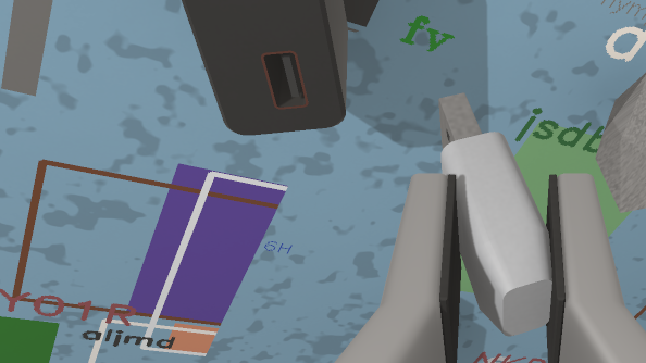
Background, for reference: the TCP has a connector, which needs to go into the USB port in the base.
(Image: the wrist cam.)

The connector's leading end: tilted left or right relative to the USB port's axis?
Left
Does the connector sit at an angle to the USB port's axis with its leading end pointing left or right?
Left
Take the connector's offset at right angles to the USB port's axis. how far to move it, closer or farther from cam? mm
farther, 3.6 mm
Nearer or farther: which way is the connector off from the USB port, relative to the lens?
Nearer
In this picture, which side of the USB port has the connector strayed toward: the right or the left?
It has strayed toward the right.
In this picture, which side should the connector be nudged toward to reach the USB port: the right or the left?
It should be nudged toward the left.
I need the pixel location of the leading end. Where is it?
(452, 120)
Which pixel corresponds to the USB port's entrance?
(285, 80)
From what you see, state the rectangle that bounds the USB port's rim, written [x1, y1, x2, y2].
[262, 52, 306, 107]
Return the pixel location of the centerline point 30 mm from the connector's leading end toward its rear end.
(510, 266)
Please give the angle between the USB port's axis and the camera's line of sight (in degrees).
42°
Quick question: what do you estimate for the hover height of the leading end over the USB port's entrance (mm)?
14.2 mm
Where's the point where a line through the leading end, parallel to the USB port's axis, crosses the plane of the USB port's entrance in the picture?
(446, 65)
